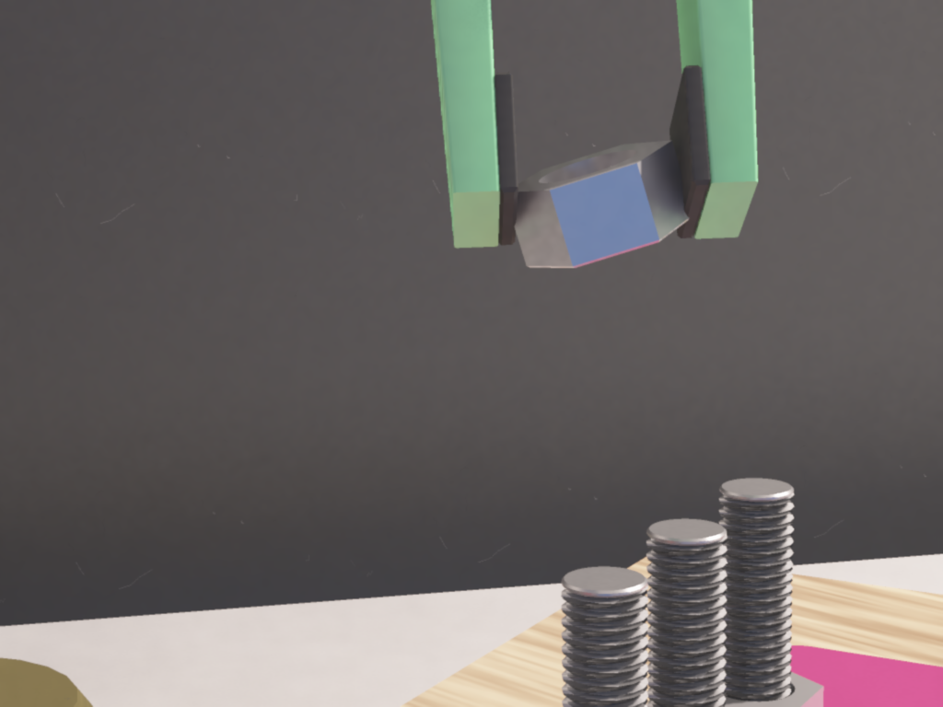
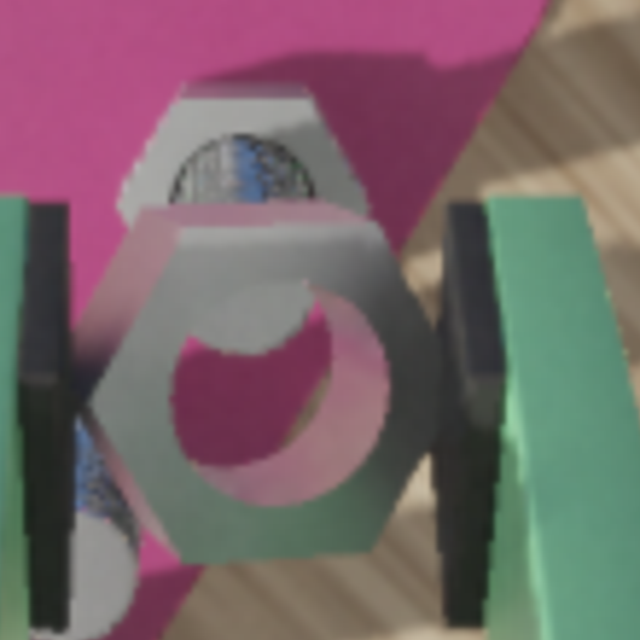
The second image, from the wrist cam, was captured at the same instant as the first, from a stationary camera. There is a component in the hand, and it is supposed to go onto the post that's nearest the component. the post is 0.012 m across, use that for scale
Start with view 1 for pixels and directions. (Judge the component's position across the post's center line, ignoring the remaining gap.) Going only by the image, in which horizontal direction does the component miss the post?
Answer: Rightward

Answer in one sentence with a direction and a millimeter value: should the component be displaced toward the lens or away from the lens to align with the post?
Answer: It should be displaced 4 mm away from the lens.

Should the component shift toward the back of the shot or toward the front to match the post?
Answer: Toward the back

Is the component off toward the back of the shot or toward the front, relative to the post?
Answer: Toward the front

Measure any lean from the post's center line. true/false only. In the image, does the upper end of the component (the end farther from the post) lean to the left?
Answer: true

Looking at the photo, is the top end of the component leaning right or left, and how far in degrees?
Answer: Left, 16°

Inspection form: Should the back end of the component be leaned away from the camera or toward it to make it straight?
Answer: The back end should be leaned 4° away from the camera.

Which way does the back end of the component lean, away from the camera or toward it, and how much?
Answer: Toward the camera, 4 degrees.

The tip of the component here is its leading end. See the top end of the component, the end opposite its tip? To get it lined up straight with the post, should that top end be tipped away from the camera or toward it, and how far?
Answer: Away from the camera, 4 degrees.
